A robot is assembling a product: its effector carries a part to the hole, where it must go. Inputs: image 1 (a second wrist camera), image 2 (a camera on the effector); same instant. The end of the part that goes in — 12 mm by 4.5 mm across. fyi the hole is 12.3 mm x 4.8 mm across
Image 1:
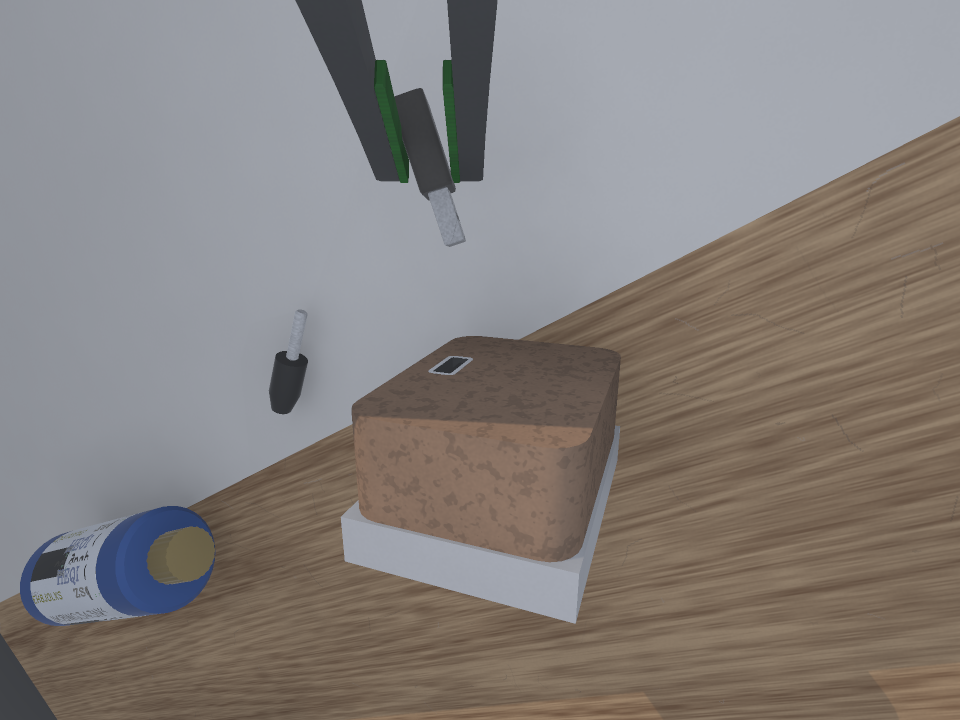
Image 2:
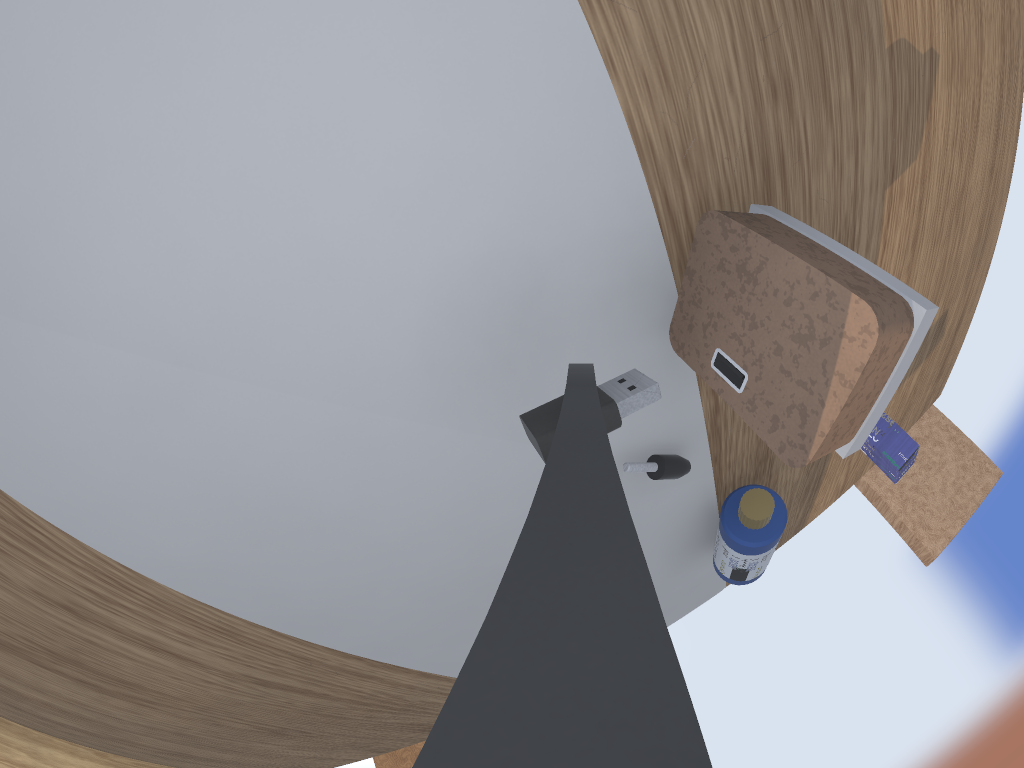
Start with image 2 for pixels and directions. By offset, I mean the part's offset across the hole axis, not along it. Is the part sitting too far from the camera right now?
No

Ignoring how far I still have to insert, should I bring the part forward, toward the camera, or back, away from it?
I should bring it back.

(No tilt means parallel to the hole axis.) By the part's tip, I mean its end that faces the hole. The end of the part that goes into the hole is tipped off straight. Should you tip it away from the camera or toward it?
away

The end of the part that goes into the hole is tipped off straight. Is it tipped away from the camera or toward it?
toward

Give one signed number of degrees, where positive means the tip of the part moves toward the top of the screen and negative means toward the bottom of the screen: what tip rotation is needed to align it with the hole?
-13

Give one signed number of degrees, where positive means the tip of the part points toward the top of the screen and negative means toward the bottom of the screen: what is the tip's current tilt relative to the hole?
13

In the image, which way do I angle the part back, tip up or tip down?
Tip down

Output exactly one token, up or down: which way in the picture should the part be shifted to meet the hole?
down

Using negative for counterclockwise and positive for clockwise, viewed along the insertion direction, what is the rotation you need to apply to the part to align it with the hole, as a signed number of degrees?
+20°

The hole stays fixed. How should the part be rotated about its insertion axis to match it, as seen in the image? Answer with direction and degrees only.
clockwise 20 degrees

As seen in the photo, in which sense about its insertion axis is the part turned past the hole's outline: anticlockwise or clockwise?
anticlockwise
